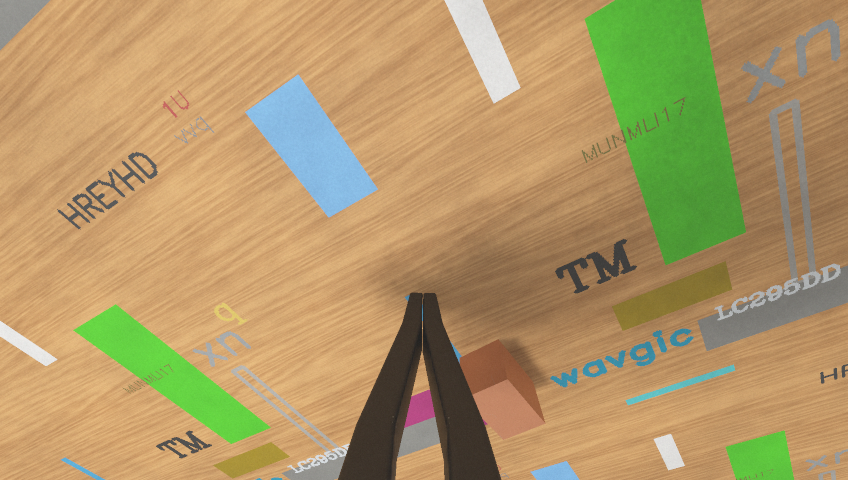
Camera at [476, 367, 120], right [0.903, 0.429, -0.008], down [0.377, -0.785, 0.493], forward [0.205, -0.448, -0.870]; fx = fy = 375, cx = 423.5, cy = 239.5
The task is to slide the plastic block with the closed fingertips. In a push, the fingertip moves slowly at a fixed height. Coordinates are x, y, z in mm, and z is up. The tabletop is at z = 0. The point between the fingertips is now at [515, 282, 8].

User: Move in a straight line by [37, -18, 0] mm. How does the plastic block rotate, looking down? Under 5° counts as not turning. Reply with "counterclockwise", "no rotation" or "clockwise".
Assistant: no rotation
